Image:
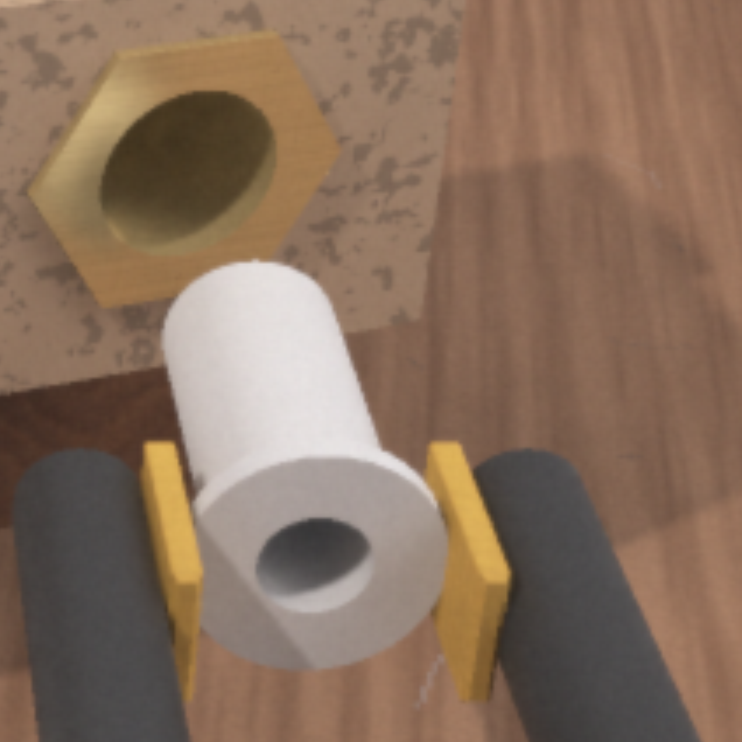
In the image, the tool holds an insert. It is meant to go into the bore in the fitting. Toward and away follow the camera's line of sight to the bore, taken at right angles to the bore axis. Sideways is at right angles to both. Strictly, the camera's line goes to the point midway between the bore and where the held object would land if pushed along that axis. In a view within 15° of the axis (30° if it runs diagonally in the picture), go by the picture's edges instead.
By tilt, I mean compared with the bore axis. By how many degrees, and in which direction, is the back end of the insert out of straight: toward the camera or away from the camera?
11°, toward the camera
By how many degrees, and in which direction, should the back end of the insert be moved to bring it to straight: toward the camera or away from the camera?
11°, away from the camera
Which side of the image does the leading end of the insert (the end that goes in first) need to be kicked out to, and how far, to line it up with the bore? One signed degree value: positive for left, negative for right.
12°
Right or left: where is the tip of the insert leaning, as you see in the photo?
right
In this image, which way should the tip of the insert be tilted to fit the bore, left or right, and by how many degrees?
Left, 12 degrees
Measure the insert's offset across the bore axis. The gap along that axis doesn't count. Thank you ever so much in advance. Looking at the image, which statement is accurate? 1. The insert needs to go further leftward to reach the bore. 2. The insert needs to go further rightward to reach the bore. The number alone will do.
2
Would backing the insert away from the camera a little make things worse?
Yes
